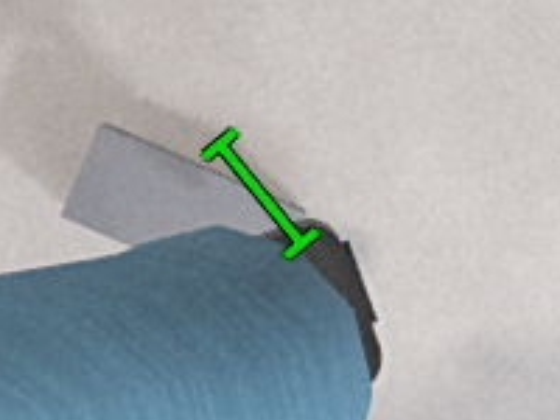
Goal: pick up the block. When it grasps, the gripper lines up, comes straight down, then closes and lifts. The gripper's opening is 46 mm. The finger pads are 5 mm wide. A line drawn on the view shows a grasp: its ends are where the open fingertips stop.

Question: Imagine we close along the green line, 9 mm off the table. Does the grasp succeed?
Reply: No
